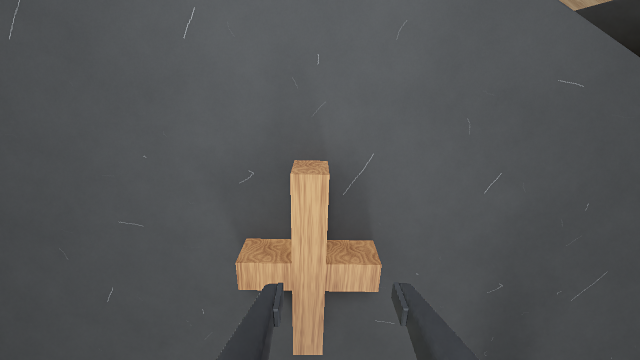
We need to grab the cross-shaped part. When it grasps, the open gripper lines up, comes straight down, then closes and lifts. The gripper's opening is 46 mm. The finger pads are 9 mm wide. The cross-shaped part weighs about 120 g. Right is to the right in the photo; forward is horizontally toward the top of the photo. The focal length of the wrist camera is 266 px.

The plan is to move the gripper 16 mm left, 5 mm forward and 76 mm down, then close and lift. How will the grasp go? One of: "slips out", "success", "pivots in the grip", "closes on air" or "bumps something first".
success

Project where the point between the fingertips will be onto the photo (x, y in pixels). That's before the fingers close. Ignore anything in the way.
(306, 203)

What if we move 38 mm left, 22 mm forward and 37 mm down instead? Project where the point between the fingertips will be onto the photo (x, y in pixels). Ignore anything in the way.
(261, 206)

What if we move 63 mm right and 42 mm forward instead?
(510, 198)

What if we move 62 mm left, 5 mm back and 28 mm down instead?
(217, 258)
